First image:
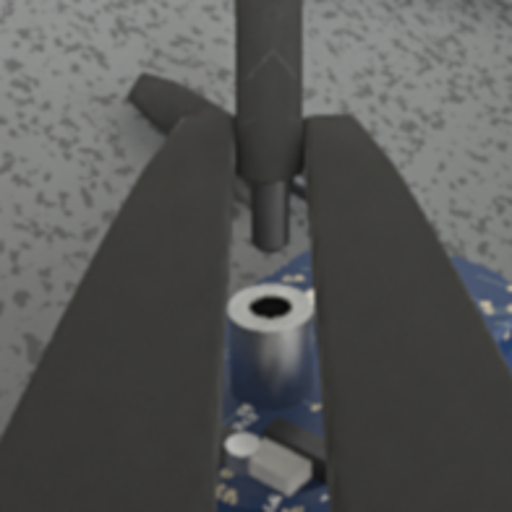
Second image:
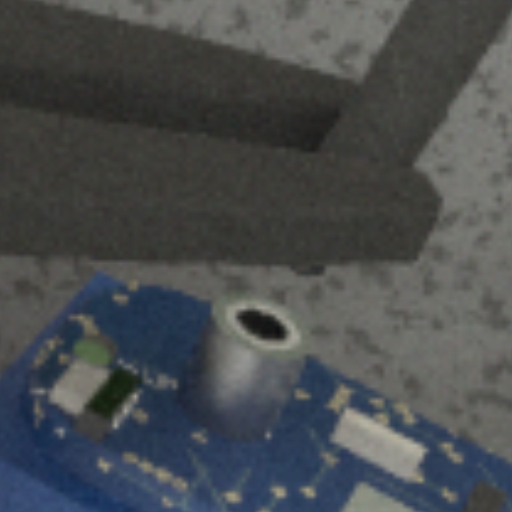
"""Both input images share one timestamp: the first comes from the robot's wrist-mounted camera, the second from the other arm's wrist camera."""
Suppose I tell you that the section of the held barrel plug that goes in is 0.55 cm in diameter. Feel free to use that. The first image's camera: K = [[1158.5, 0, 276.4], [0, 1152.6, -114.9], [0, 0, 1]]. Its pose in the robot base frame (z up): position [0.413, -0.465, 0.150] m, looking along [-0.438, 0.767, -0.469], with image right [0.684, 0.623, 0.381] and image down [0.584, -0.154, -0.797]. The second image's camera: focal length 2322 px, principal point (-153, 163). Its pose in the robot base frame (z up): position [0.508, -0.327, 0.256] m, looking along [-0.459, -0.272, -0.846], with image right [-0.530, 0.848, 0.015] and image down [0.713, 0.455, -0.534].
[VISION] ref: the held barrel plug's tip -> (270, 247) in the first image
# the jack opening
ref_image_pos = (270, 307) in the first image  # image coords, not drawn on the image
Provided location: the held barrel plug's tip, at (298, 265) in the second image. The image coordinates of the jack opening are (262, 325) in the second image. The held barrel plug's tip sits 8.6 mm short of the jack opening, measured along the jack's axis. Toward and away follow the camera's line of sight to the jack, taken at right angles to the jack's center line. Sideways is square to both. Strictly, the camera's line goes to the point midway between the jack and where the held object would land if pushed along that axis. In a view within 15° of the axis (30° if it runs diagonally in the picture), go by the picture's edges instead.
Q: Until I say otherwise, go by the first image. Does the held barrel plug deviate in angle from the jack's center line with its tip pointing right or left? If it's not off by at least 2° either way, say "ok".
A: ok

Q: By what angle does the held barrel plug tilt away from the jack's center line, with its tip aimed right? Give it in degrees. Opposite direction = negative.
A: -0.2

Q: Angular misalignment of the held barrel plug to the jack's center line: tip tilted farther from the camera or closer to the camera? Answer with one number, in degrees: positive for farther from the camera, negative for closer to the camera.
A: -7.2

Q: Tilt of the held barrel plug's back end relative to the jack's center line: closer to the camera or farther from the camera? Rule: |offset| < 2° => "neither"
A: farther
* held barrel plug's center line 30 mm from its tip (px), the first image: (268, 36)
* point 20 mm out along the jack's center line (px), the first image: (269, 174)
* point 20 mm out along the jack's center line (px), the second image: (330, 181)
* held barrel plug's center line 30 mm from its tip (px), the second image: (436, 44)
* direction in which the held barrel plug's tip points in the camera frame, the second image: [-0.39, 0.79, 0.47]
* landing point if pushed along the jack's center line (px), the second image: (269, 326)
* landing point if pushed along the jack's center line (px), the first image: (270, 303)
